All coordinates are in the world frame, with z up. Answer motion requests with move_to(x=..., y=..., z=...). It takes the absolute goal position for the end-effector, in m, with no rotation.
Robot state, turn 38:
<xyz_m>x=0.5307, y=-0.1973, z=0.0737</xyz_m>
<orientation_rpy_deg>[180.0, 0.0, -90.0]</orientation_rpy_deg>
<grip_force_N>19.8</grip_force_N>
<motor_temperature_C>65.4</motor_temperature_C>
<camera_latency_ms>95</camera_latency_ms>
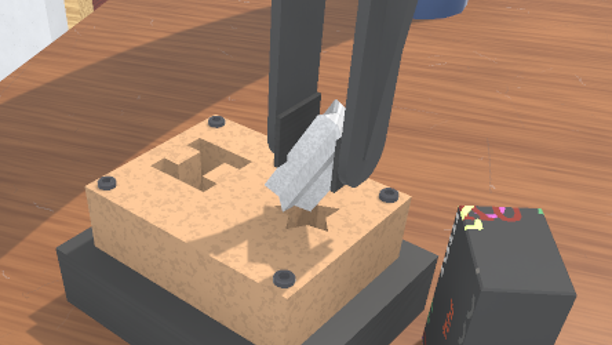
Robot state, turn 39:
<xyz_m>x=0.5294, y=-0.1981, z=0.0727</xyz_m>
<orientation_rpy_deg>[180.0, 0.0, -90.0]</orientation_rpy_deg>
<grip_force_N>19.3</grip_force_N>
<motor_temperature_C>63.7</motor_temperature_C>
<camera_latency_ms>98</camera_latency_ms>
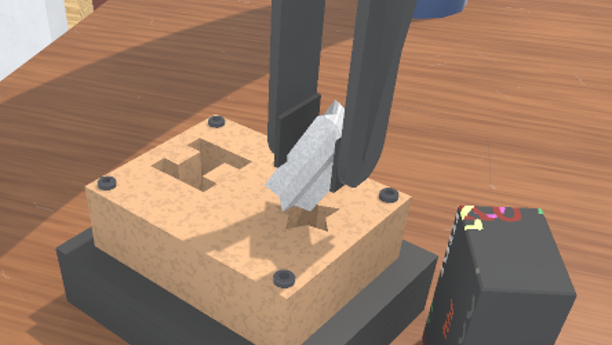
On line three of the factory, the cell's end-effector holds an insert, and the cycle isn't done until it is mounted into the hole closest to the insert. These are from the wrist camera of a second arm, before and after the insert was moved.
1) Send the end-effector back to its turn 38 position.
move_to(x=0.5307, y=-0.1973, z=0.0737)
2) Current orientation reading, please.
[180.0, 0.0, -90.0]
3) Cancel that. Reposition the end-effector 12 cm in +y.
move_to(x=0.5294, y=-0.0781, z=0.0727)
